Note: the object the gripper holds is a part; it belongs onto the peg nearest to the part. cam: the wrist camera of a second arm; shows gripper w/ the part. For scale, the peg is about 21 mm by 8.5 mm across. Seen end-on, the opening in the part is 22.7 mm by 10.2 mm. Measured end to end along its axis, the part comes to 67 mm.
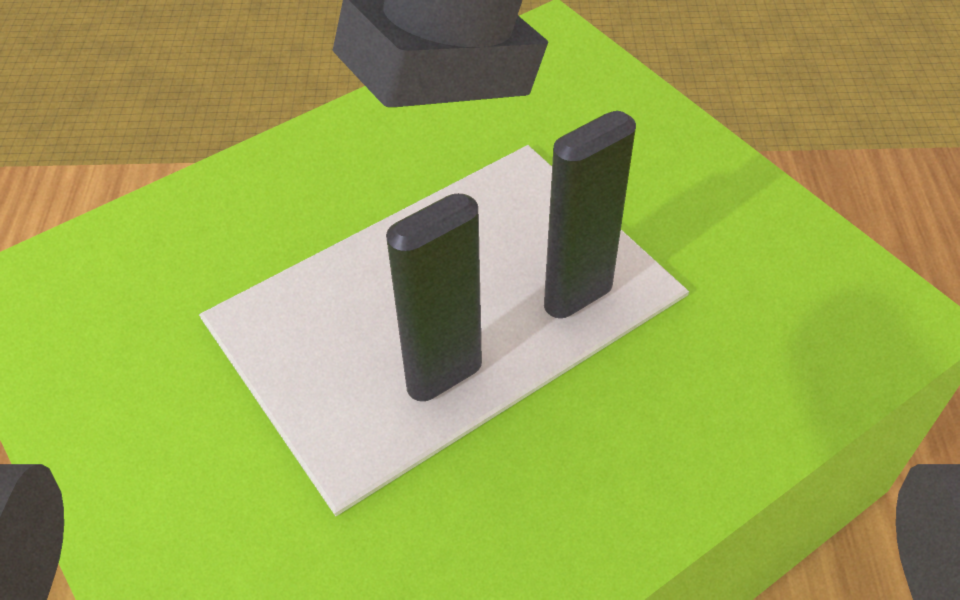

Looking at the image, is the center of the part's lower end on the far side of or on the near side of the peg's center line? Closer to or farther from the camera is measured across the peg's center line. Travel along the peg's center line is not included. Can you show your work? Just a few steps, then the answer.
Bottom at [433, 73], peg at [432, 214]
Gap along the axis ≈ 34.5 mm
Pushed straight on, it lands at [442, 208]
Its miss has a component of 5.1 px to the far side
Scale that way ≈ 3.59 px/mm
Offset = 5.1 / 3.59 = 1.4 mm
So: Far side
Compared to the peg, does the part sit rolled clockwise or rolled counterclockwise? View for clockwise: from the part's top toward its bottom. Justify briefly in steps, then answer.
Across its bottom, its midline runs from [356, 78] to [502, 68]
Matched to the peg, that would run from [358, 80] to [501, 67]
So it's rolled about 2° clockwise
So: Clockwise
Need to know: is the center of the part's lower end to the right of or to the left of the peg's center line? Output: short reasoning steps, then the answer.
Bottom at [433, 73], peg at [432, 214]
Gap along the axis ≈ 34.5 mm
Pushed straight on, it lands at [442, 208]
Its miss has a component of 10.5 px right
Scale that way ≈ 4.92 px/mm
Offset = 10.5 / 4.92 = 2.1 mm
So: Right
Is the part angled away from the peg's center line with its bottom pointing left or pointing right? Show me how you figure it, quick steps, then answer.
Bottom at [433, 73]
10 mm back along its center line: [448, 21]
If it were straight, that would be at [430, 25]
The difference has a component of 18.2 px right
At about 5.92 px/mm, that's 18.2 / 5.92 = 3.1 mm
Its top leans asin(3.1 / 10) = 18° that way, so its bottom points left
So: Left
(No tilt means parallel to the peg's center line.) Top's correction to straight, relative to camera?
11° toward the camera.
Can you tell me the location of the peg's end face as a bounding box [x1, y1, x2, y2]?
[395, 194, 467, 235]
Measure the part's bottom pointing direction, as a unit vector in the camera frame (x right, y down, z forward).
[-0.28, 0.74, 0.61]
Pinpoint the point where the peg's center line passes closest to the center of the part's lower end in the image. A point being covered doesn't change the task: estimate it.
[421, 79]
